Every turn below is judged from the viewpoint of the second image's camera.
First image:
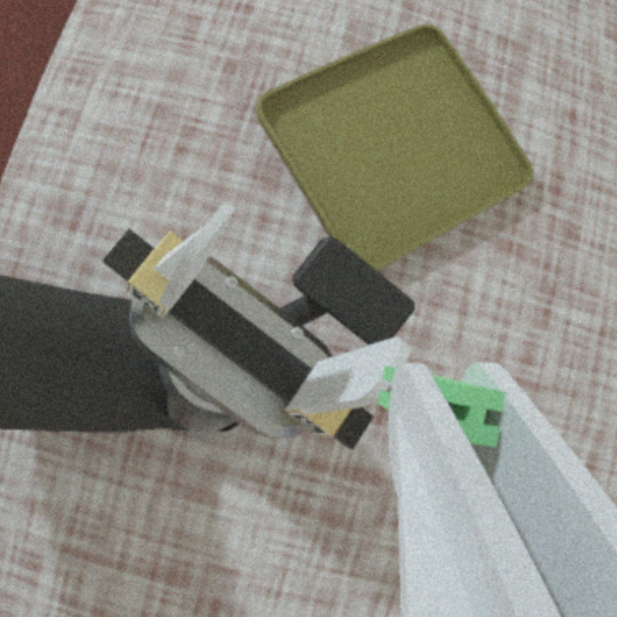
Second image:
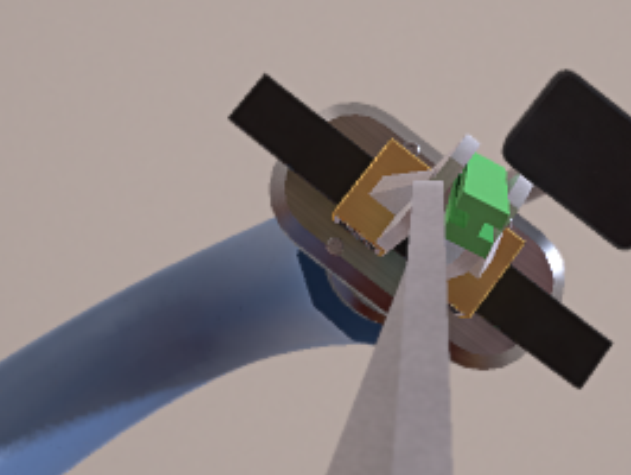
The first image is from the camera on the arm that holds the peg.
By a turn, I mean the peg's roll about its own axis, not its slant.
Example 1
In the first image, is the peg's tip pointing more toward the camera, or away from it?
Away
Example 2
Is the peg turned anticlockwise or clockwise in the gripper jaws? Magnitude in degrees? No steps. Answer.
10° anticlockwise
